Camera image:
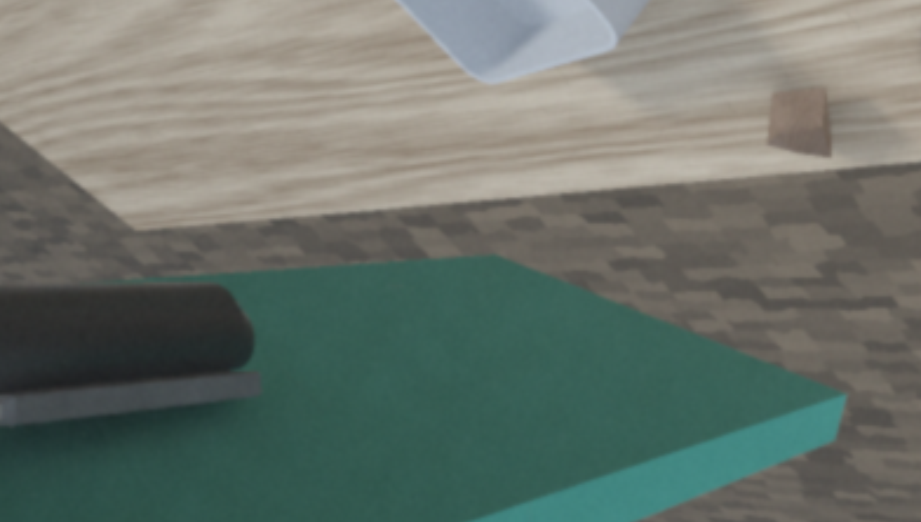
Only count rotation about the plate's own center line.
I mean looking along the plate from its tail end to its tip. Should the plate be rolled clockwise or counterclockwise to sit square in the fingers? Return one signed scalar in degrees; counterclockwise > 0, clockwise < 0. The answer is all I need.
18
